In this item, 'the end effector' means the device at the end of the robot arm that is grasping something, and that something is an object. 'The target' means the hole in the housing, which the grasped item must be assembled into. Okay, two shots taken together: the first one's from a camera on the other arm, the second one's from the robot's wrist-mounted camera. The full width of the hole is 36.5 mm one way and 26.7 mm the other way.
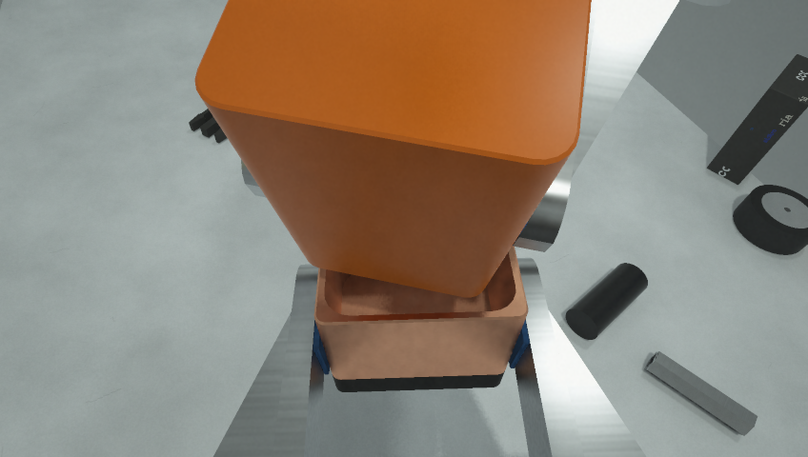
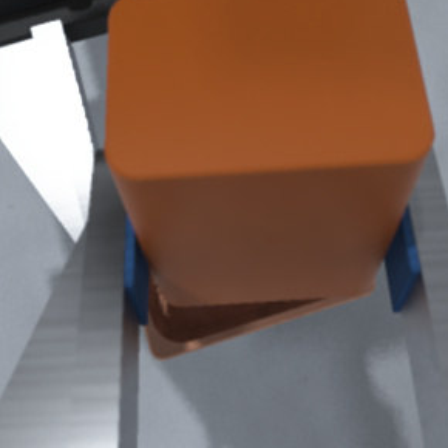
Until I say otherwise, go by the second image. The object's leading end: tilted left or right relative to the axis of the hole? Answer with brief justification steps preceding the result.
Leading end at [262, 228]
30 mm back along its center line: [262, 144]
If it were straight, that would be at [285, 217]
The difference has a component of 20.2 px left
At about 8.18 px/mm, that's 20.2 / 8.18 = 2.5 mm
Its tail end leans asin(2.5 / 30) = 5° that way, so its leading end points right
Answer: right

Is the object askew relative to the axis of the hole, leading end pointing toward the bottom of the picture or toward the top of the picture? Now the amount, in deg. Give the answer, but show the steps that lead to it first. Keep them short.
Leading end at [262, 228]
30 mm back along its center line: [262, 144]
If it were straight, that would be at [285, 217]
The difference has a component of 74.4 px toward the top of the picture
At about 8.24 px/mm, that's 74.4 / 8.24 = 9.0 mm
Its tail end leans asin(9.0 / 30) = 17° that way, so its leading end points toward the bottom of the picture
Answer: 17° down

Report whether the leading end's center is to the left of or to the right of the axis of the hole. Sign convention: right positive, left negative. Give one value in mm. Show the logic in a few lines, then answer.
Leading end at [262, 228], hole at [242, 239]
Gap along the axis ≈ 10.9 mm
Pushed straight in, it lands at [256, 231]
Its miss has a component of 14.4 px right
Scale that way ≈ 5.84 px/mm
Offset = 14.4 / 5.84 = 2.5 mm
Answer: 2.5

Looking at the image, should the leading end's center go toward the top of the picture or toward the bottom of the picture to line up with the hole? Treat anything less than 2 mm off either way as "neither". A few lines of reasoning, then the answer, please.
Leading end at [262, 228], hole at [242, 239]
Gap along the axis ≈ 10.9 mm
Pushed straight in, it lands at [256, 231]
Its miss has a component of 8.3 px toward the top of the picture
Scale that way ≈ 5.97 px/mm
Offset = 8.3 / 5.97 = 1.4 mm
Answer: neither

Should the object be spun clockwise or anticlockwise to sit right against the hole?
anticlockwise

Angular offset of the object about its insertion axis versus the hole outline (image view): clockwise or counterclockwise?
clockwise
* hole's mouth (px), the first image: [417, 254]
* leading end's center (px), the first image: [404, 222]
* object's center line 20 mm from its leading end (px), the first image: [403, 171]
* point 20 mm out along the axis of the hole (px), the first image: [419, 184]
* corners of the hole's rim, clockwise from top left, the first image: [331, 207], [497, 202], [520, 310], [322, 316]
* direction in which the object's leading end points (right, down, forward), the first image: [0.01, 0.36, 0.93]
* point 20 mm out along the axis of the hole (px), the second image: [251, 235]
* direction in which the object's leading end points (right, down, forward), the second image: [0.05, 0.52, 0.86]
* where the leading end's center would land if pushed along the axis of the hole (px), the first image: [404, 257]
